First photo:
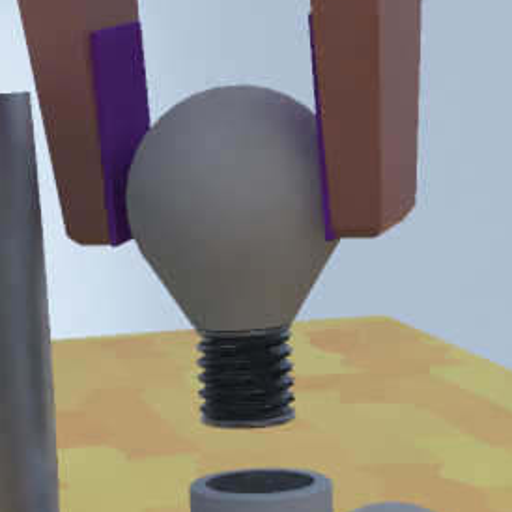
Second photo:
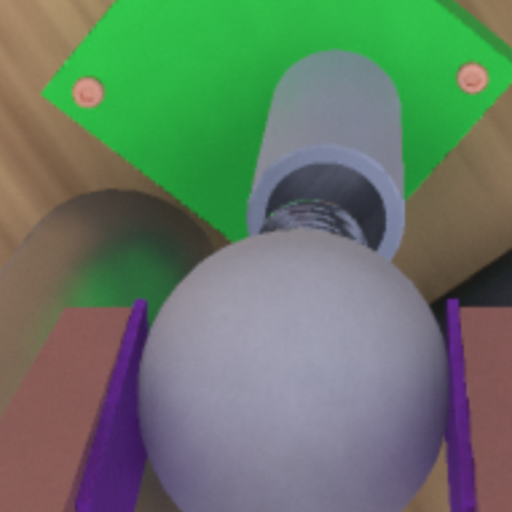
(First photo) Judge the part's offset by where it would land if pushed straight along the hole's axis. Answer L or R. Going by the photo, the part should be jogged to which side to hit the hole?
R
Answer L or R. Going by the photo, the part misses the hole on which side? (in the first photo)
L
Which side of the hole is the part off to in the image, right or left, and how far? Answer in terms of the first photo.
Left, 1 mm
